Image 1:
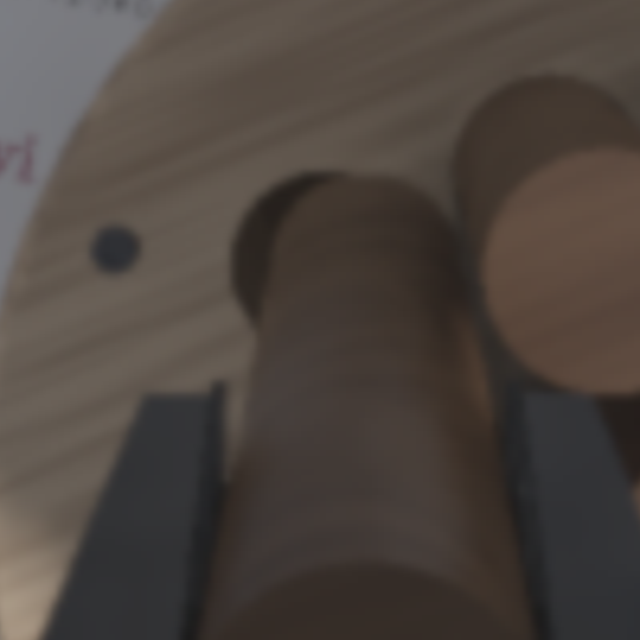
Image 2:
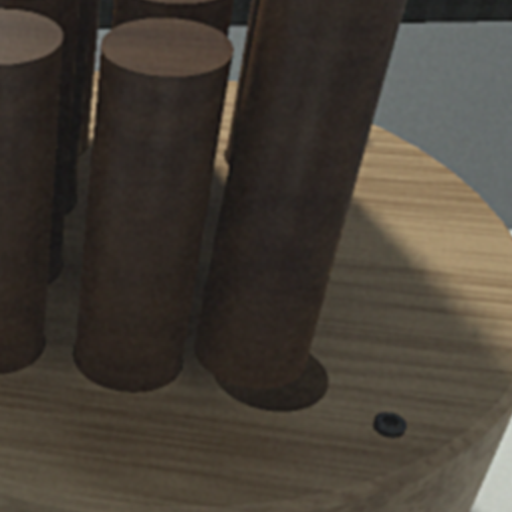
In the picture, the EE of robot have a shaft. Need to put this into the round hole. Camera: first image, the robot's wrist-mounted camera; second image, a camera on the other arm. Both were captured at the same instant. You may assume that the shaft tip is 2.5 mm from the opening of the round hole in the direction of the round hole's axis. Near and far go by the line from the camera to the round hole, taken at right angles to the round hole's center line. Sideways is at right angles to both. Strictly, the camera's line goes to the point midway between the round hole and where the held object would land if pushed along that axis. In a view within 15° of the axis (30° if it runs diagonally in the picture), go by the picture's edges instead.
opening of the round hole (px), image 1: [325, 265]
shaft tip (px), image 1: [366, 265]
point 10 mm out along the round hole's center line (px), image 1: [323, 286]
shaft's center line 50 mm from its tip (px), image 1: [366, 436]
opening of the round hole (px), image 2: [270, 373]
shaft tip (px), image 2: [249, 353]
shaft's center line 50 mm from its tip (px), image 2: [328, 15]
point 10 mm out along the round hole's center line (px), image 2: [282, 319]
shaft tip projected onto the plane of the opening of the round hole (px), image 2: [246, 366]
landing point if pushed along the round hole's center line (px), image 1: [366, 260]

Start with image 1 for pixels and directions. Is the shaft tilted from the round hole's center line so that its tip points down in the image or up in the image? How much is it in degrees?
up, 2°

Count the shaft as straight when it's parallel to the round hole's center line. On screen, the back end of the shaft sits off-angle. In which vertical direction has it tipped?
Down

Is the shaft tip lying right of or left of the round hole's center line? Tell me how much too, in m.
right, 0.0034 m

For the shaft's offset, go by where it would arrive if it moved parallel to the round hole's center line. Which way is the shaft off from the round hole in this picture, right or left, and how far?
Right, 3.4 mm
